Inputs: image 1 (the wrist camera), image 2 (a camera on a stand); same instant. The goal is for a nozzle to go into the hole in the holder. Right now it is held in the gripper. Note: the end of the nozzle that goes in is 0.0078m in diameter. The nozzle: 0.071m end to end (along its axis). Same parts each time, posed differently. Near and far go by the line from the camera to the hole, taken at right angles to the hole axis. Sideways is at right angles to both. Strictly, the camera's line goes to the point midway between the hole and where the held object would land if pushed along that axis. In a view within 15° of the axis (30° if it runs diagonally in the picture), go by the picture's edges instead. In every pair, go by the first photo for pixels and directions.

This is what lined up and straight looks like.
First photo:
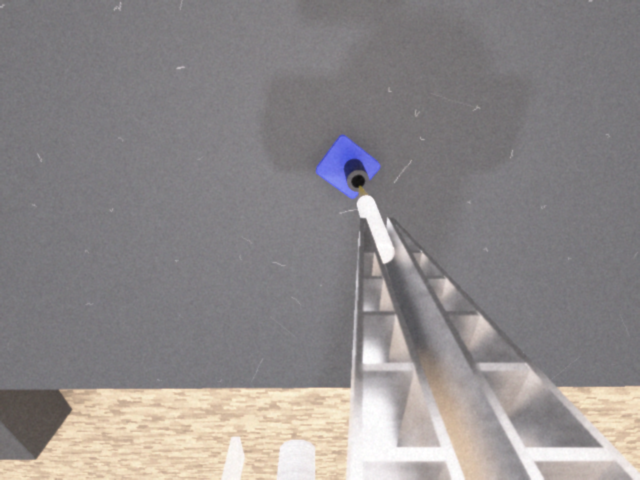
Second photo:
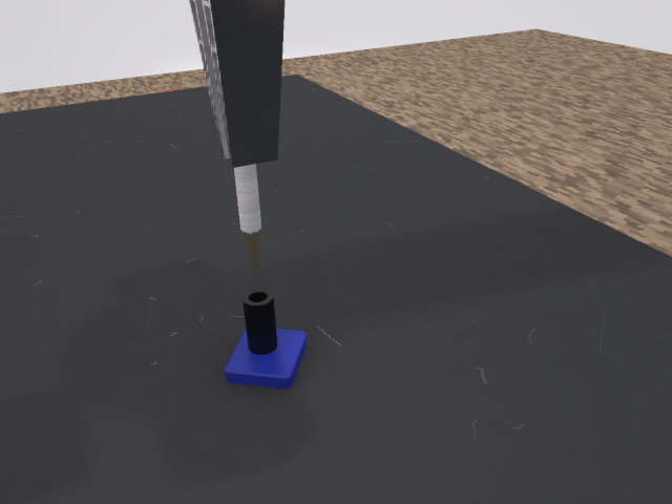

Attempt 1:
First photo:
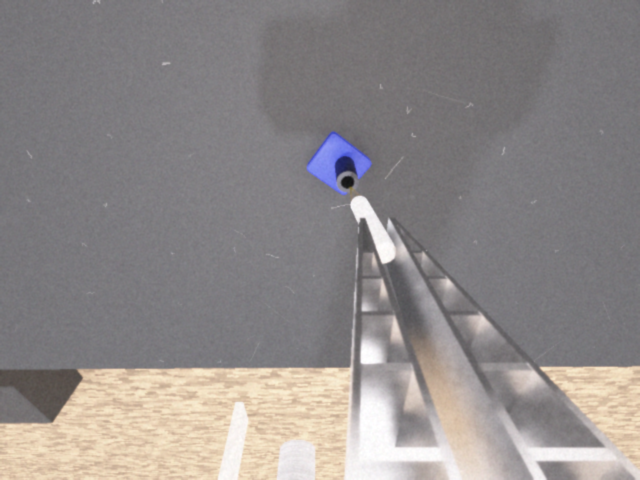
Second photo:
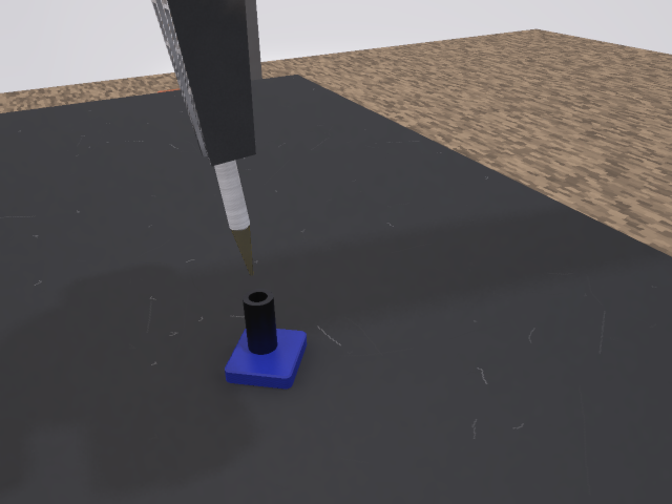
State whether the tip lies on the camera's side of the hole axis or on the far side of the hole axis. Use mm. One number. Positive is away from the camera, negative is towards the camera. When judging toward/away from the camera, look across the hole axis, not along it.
-1.3

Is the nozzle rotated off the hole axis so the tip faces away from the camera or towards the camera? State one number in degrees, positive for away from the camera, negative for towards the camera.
4
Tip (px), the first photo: [350, 188]
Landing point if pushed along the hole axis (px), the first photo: [349, 179]

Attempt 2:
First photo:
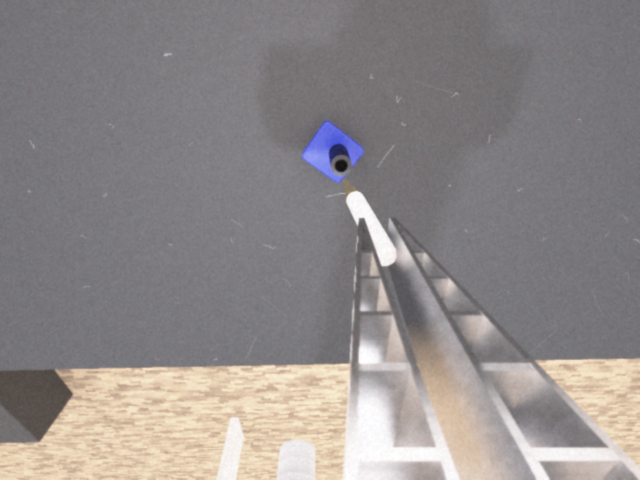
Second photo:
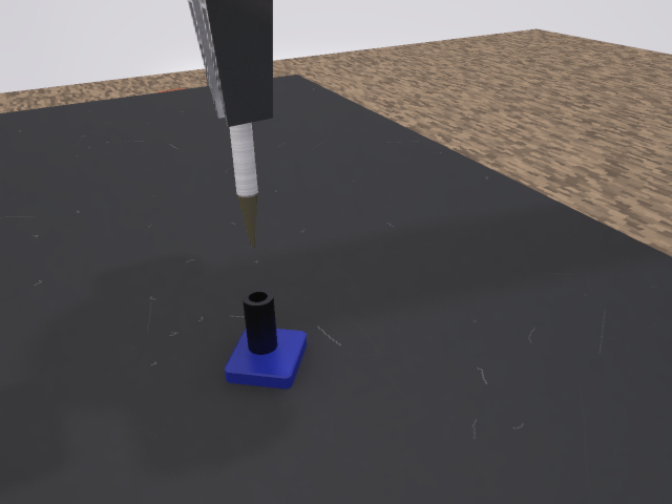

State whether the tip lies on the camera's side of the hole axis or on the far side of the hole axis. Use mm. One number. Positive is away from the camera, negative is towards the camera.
0.0

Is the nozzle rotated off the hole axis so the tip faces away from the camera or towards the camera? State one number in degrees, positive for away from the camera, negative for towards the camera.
-4
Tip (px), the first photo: [344, 180]
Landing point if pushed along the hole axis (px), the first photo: [341, 165]

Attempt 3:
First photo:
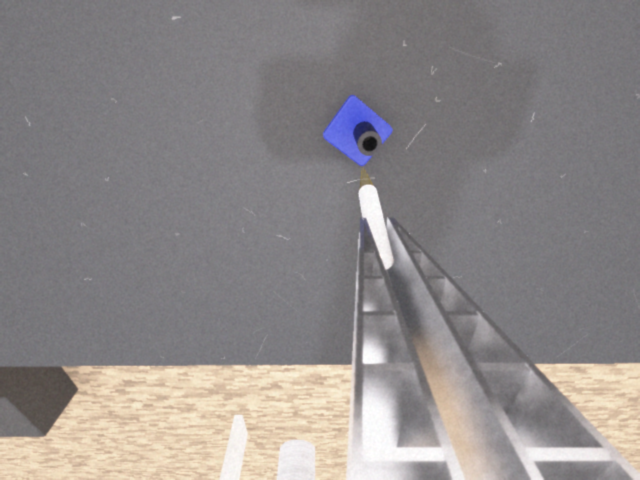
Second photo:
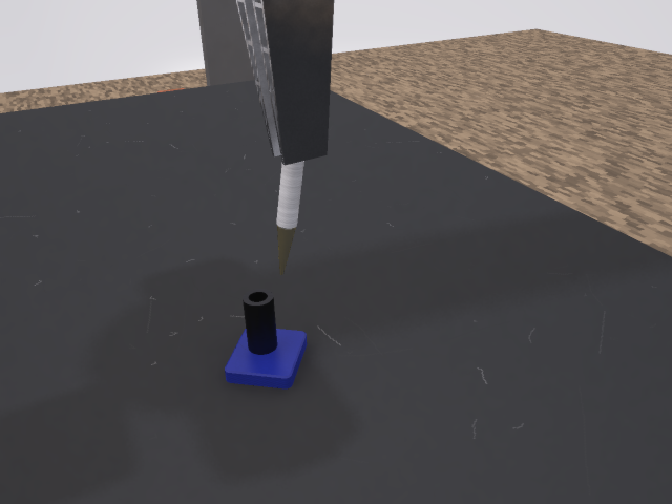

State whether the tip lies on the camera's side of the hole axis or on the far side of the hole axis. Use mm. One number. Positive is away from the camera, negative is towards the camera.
7.0

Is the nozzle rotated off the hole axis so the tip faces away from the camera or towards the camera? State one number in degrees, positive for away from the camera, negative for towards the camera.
-8
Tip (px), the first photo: [362, 168]
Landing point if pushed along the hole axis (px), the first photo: [360, 162]

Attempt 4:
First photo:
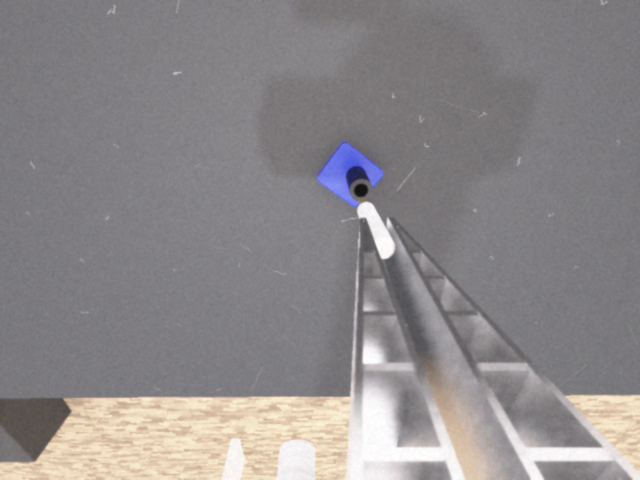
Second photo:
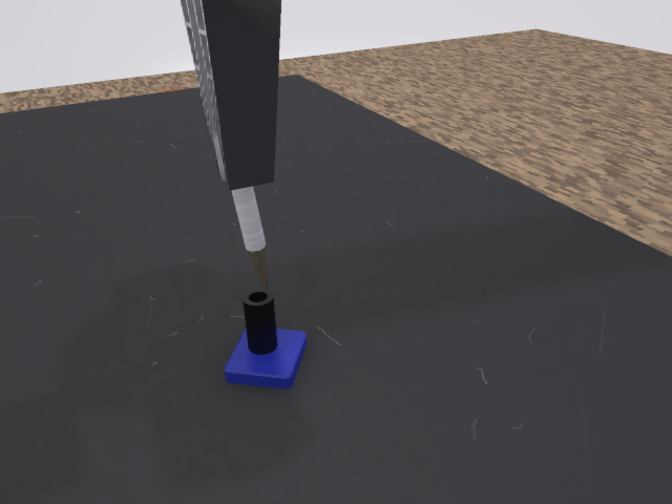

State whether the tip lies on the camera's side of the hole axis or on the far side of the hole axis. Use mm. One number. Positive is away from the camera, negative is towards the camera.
3.6

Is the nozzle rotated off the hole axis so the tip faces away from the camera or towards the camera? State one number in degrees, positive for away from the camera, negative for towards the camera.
7
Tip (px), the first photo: [360, 198]
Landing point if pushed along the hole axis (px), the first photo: [360, 197]

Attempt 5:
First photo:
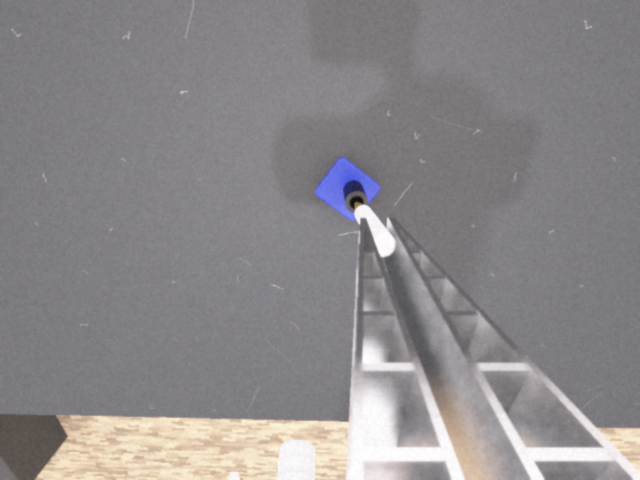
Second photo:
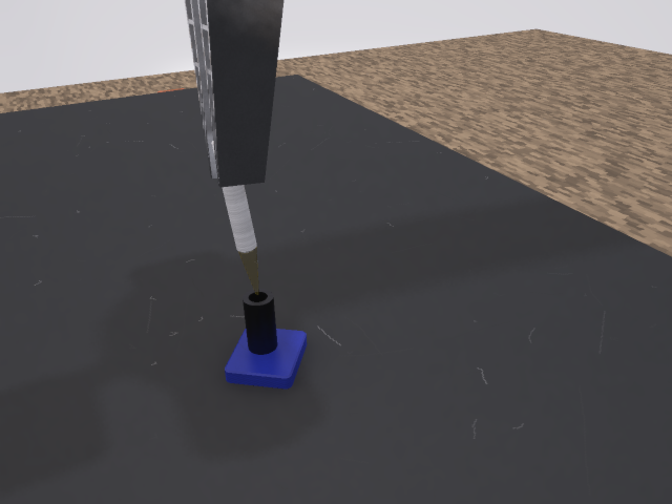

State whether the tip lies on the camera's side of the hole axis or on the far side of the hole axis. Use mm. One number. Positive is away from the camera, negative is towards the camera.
-0.2

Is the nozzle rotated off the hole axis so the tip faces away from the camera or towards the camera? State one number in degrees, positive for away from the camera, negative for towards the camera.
4
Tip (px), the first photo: [356, 203]
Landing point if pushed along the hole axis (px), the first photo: [356, 202]
